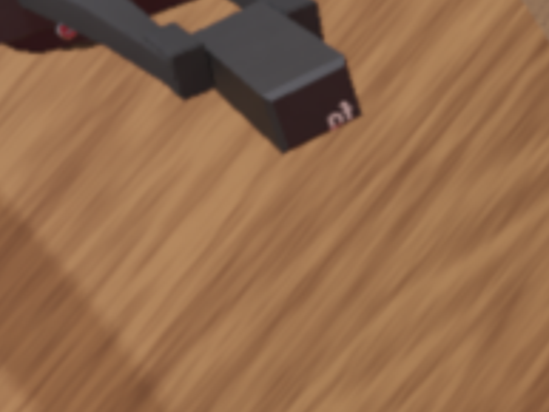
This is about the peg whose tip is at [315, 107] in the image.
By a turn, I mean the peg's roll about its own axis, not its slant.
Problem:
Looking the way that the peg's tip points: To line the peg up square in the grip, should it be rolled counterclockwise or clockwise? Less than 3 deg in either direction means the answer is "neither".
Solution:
Counterclockwise
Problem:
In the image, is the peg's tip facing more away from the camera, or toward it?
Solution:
Toward
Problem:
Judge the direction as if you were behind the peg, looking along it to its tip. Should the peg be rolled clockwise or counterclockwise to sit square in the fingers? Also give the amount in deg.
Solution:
Counterclockwise, 6 deg
